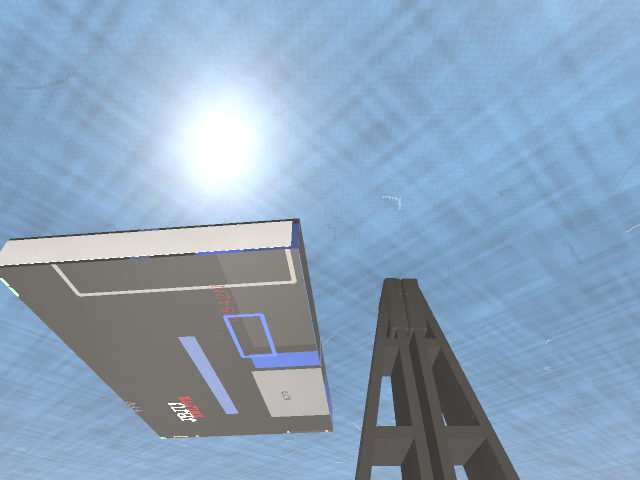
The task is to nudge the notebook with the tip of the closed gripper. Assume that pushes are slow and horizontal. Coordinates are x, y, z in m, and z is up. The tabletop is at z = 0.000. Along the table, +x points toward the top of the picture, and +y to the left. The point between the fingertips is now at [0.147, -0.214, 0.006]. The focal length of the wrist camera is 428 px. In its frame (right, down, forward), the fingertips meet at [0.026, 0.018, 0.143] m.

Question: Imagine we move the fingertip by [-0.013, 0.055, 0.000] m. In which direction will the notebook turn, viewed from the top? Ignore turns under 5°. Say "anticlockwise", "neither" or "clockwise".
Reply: anticlockwise
